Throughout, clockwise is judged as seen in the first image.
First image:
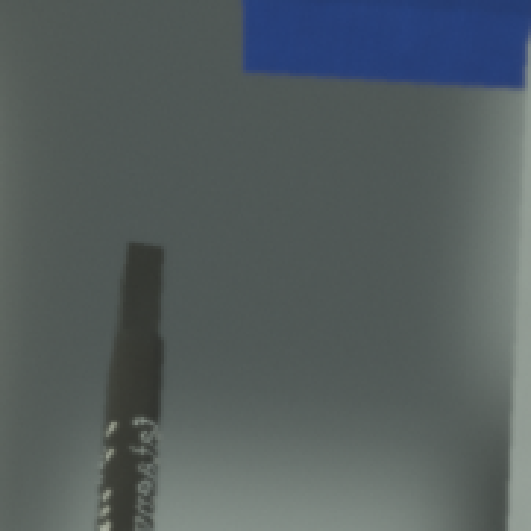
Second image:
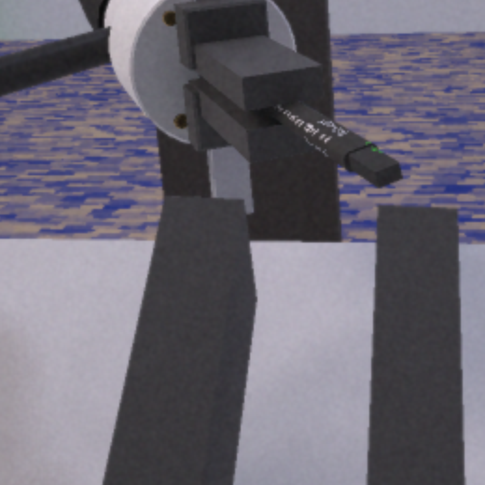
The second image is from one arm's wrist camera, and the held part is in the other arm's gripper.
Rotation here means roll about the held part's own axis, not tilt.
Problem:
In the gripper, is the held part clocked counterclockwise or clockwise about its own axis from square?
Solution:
clockwise
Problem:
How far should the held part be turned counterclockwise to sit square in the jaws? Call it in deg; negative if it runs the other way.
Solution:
10
